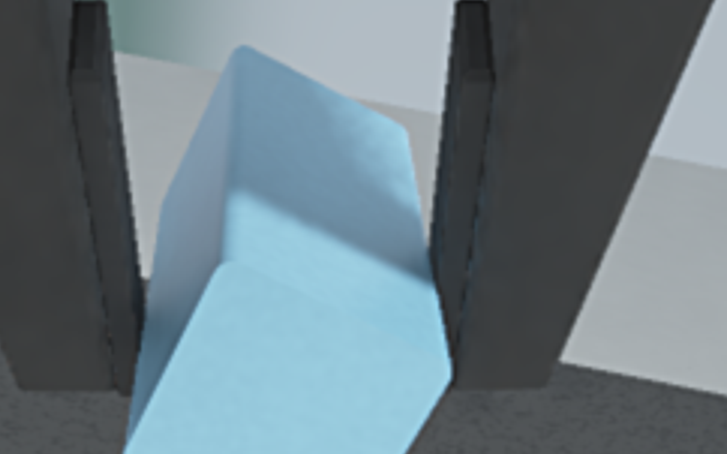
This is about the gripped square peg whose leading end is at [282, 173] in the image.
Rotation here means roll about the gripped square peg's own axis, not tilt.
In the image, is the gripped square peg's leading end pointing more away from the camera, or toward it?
away
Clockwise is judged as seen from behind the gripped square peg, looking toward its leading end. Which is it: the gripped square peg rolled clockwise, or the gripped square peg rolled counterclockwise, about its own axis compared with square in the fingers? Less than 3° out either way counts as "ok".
clockwise
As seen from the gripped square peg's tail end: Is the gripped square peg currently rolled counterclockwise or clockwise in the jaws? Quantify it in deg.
27.0° clockwise
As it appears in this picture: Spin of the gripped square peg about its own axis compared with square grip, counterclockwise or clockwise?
clockwise
